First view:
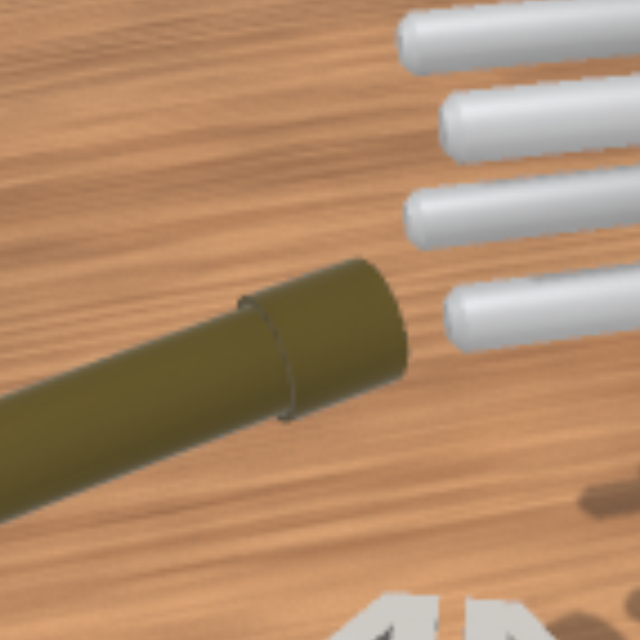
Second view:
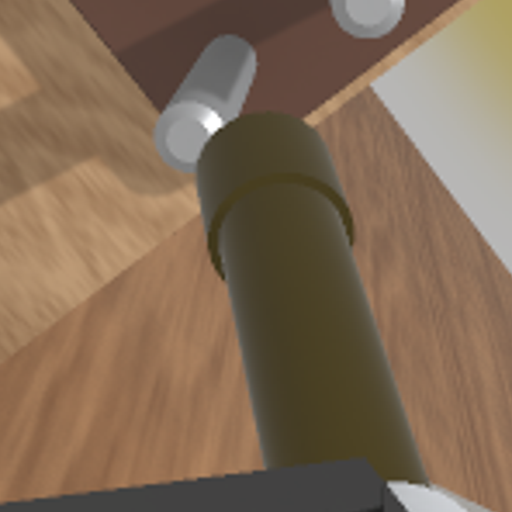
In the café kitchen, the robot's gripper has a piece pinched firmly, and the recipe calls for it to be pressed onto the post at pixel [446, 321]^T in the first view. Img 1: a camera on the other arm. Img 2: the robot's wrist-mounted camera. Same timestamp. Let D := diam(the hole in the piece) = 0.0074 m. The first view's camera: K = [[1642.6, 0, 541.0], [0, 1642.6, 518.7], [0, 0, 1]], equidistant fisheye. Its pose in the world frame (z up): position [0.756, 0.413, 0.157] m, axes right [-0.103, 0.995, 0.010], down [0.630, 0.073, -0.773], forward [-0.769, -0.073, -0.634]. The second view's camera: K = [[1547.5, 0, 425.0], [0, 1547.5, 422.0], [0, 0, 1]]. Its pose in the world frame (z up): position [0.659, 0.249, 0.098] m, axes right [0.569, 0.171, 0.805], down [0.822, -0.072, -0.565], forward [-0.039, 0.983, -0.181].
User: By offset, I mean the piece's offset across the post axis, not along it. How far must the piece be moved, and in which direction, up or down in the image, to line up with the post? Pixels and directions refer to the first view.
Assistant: 1 mm down
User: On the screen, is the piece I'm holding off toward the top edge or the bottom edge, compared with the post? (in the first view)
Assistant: top
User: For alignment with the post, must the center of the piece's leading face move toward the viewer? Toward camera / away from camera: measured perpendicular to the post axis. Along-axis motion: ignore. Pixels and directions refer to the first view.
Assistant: no
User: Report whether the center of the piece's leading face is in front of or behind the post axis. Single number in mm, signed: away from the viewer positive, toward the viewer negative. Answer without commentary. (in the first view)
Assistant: -8
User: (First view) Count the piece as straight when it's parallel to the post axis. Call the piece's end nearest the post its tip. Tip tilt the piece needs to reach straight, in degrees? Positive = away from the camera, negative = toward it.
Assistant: -15°
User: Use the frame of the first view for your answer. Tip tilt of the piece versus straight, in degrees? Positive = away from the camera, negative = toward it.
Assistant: +15°
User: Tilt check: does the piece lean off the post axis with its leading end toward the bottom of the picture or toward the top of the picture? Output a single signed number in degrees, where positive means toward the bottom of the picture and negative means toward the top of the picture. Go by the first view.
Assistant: -11
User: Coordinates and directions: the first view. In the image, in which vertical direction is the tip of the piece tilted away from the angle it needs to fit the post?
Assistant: Up
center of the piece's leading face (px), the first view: [377, 318]
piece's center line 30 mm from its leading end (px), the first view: [83, 428]
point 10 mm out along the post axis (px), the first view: [348, 335]
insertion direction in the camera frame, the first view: [0.97, -0.16, 0.21]
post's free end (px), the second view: [188, 140]
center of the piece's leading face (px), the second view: [264, 173]
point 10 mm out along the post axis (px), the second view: [177, 161]
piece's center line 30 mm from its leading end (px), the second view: [314, 359]
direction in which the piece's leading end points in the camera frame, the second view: [-0.21, -0.59, 0.78]
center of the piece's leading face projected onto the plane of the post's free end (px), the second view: [268, 156]
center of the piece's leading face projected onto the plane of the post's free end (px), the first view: [458, 307]
